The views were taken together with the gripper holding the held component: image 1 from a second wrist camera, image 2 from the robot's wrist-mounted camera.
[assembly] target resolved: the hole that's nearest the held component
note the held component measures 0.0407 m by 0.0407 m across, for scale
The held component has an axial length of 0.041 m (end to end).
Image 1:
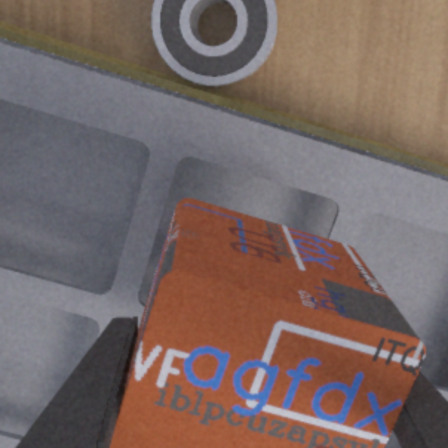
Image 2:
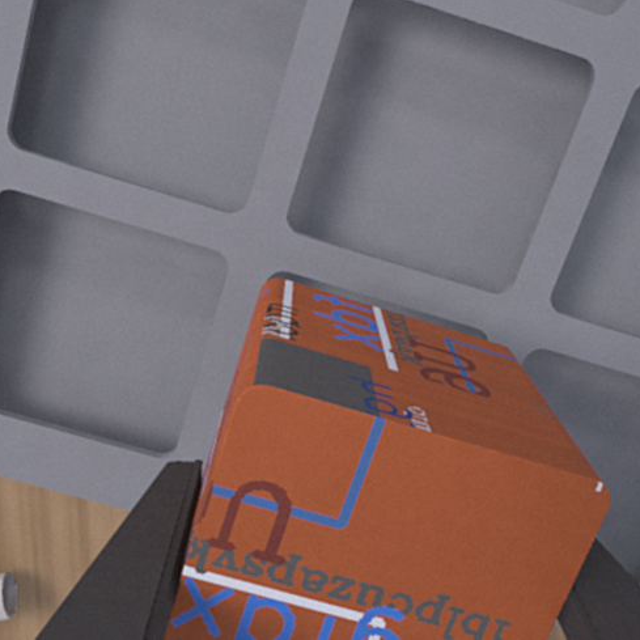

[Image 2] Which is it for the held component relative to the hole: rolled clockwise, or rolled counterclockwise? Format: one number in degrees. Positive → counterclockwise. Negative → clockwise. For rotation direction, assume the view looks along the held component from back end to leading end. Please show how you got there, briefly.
Across its leading end, its midline runs from (228, 393) to (472, 463)
Matched to the hole, that would run from (227, 393) to (472, 463)
So it's rolled about 0°
So: 0
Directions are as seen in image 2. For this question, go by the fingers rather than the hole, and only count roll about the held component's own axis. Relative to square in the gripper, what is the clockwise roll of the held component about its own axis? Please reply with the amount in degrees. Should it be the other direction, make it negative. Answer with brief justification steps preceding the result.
Across its leading end, its midline runs from (228, 393) to (472, 463)
Square in the fingers, that would run from (223, 421) to (479, 435)
So it's rolled about 14° clockwise
So: 14
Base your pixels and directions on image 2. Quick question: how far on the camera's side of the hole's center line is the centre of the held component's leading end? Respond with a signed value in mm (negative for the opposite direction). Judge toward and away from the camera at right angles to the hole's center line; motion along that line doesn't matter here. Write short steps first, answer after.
Image 2: leading end at (351, 428), hole at (347, 404)
Image 1: leading end at (241, 305), hole at (236, 254)
Let g be the gap along the axis, d the offset away from image 2's camera, and s the offset to the right in image 2
s ≈ 0.3 mm
In image 2 it looks 3.8 mm out along the axis: 0.41 g + 0.91 d = 3.8
In image 1 it looks 11.2 mm out along the axis: 0.36 g - 0.93 d - 0.01 s = 11.2
Solving: g = 19.4 mm, d = -4.5 mm
So: 4.5
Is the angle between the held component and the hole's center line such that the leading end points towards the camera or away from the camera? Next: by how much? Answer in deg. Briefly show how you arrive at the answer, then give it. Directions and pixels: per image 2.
If it were straight, the held component would be seen about 26° from end-on
It's seen about 26° from end-on
Its back end leans 26 - 26 = 0°
So: 0 degrees
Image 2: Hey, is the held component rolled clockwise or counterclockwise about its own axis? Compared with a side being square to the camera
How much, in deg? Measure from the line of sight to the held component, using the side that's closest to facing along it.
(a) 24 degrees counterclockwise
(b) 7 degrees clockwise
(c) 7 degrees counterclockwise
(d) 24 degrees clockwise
d
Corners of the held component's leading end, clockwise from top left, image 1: (179, 194), (360, 248), (297, 405), (128, 359)
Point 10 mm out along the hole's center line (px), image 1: (238, 269)
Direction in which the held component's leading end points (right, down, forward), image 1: [-0.01, -0.24, 0.97]
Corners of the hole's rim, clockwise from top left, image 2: (270, 266), (494, 333), (417, 529), (207, 471)
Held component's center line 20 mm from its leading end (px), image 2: (359, 495)
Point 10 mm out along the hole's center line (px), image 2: (350, 428)
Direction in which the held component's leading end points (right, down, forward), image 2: [0.00, -0.28, 0.96]
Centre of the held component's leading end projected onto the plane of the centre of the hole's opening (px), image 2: (346, 381)
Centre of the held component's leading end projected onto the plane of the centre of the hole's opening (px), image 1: (237, 271)
